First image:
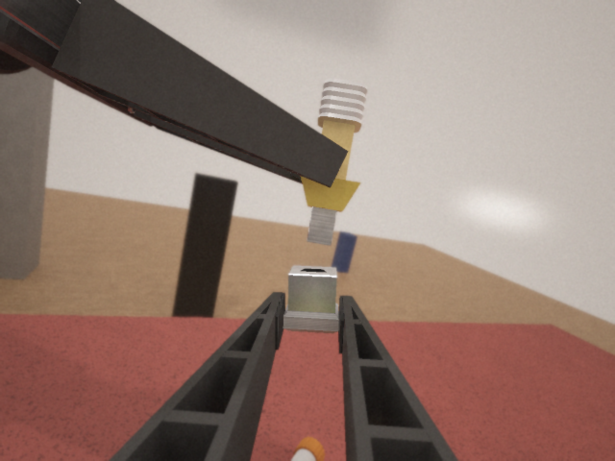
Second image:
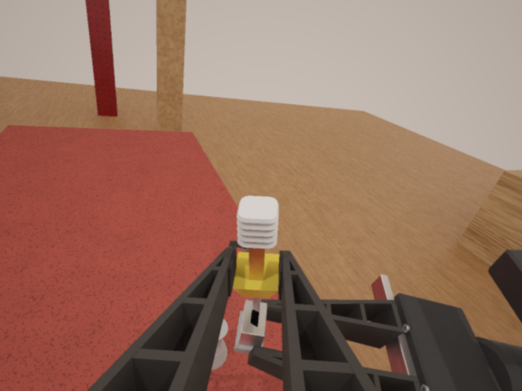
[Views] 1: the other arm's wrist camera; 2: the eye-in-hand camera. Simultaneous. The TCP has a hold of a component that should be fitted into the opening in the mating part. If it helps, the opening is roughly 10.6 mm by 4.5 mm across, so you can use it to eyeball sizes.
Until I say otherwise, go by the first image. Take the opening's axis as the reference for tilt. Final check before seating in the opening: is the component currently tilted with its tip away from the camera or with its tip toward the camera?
It is tilted with its tip 8° toward the camera.

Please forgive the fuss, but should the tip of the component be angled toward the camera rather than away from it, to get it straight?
No

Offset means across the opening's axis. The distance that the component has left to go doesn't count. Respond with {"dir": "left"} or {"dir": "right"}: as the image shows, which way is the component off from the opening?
{"dir": "right"}

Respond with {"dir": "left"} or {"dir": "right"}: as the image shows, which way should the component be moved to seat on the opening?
{"dir": "left"}

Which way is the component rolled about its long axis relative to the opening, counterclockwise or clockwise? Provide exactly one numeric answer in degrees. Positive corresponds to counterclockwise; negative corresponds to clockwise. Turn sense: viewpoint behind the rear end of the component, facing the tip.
1
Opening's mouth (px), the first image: [313, 270]
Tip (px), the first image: [318, 243]
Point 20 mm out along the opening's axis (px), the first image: [315, 221]
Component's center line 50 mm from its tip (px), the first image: [339, 120]
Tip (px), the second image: [256, 303]
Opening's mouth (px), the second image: [254, 316]
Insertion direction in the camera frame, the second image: [-0.15, 0.75, 0.64]
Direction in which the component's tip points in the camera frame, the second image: [-0.02, 0.84, 0.54]
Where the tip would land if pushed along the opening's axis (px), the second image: [253, 313]
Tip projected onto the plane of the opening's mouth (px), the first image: [317, 269]

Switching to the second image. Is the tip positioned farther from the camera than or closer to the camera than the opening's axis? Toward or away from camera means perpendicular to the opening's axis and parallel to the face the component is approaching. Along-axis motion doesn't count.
Farther

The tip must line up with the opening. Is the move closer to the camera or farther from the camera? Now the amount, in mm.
Closer, 2 mm
